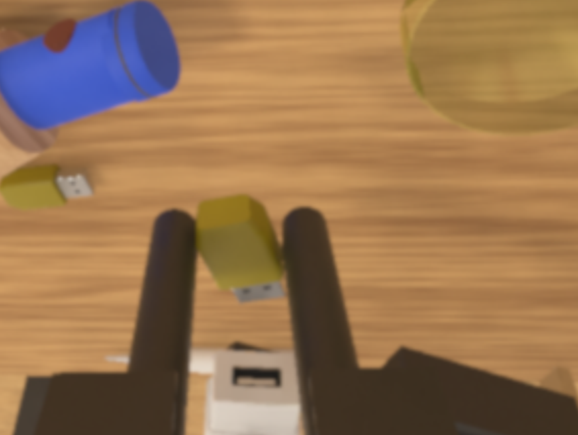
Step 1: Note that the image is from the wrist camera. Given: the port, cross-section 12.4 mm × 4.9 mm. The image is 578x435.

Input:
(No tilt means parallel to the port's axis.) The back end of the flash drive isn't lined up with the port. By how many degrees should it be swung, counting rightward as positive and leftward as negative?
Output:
+17°

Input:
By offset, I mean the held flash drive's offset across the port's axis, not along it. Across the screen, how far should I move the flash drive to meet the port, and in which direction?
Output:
1.1 mm to the right

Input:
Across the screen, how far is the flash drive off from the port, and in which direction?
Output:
1.1 mm to the left

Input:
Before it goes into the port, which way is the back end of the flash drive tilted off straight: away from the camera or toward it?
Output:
The back end is tilted 11° toward the camera.

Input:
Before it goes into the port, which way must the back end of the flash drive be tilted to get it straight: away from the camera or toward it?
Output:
The back end must be tilted 11° away from the camera.

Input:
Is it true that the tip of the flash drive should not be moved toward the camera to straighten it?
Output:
No

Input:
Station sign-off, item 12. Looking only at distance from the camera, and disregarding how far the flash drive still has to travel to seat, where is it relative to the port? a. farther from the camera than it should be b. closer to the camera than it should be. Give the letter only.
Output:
a
